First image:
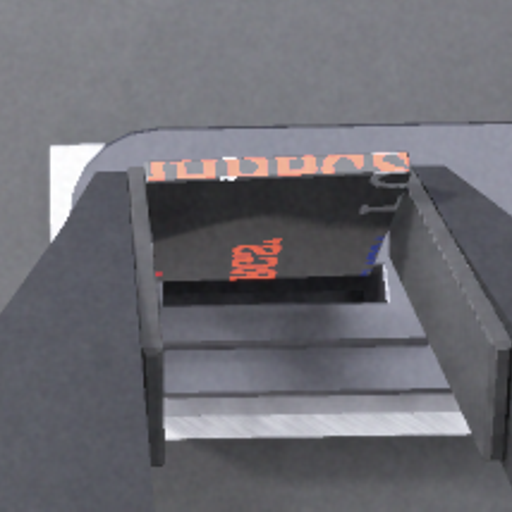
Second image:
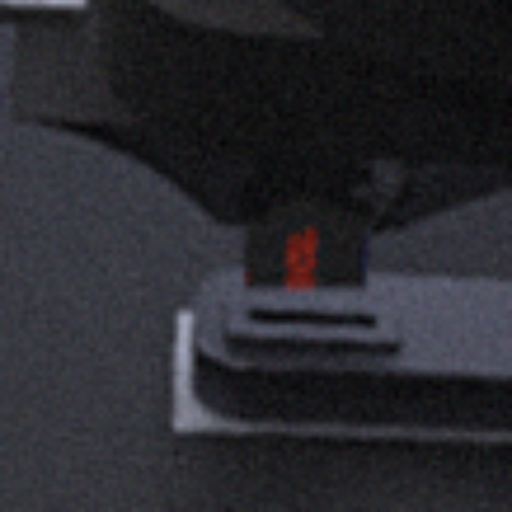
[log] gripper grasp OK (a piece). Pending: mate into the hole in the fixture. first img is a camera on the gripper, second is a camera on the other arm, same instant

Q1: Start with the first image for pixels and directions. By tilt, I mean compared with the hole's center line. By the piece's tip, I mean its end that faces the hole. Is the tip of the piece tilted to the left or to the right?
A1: The tip is tilted to the right.
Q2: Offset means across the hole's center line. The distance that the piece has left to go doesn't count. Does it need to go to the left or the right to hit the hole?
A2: right
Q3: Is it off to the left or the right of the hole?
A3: left
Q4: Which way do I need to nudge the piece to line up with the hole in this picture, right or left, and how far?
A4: Right, 2.4 mm
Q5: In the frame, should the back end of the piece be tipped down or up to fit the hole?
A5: down
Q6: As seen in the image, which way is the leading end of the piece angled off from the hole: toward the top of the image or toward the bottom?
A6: bottom
